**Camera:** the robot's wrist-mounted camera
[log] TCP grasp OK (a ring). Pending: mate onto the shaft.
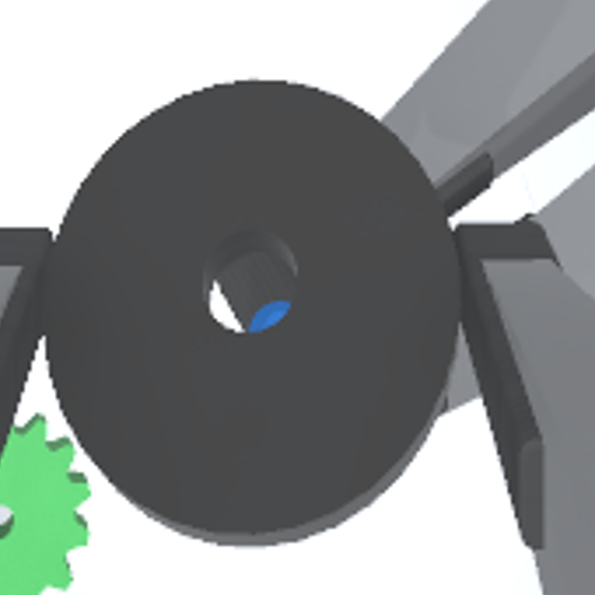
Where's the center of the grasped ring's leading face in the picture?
(256, 300)

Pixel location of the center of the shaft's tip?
(280, 329)

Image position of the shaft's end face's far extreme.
(279, 311)

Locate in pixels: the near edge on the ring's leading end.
(259, 547)

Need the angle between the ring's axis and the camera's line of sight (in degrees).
17.8°

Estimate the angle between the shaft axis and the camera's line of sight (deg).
18.4°

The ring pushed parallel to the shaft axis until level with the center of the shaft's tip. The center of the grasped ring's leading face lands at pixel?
(257, 331)

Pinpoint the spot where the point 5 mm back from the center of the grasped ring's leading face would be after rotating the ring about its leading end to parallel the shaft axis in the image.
(255, 283)

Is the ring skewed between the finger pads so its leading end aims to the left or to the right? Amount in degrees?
right, 4.7°

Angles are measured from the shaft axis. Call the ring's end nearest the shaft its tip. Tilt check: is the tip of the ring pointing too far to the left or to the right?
right

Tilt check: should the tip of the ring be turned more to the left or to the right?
left

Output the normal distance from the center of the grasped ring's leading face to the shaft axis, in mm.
2.6 mm
